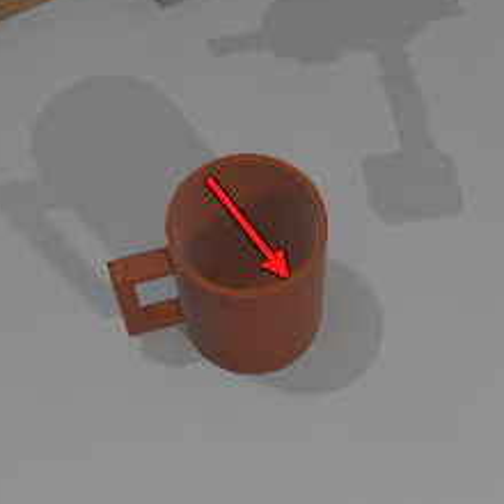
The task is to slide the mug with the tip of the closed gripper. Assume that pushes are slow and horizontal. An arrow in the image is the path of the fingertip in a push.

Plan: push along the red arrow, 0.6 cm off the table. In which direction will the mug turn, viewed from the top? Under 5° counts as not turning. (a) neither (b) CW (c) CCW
b
